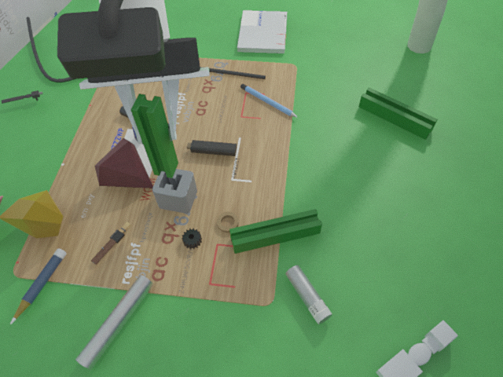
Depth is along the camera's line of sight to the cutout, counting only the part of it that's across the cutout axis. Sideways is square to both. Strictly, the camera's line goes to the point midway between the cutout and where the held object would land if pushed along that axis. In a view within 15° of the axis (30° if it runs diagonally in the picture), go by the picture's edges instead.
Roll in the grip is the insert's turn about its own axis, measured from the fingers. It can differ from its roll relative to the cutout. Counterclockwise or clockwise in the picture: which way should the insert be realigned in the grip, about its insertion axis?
counterclockwise
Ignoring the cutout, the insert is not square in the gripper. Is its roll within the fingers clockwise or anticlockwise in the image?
Clockwise
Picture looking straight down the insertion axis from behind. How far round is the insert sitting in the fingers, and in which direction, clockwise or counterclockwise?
20° clockwise
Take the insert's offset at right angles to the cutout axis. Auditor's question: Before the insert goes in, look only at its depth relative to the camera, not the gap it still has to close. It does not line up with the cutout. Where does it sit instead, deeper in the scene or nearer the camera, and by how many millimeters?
Nearer the camera, 3 mm
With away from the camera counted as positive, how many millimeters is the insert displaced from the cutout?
-3 mm
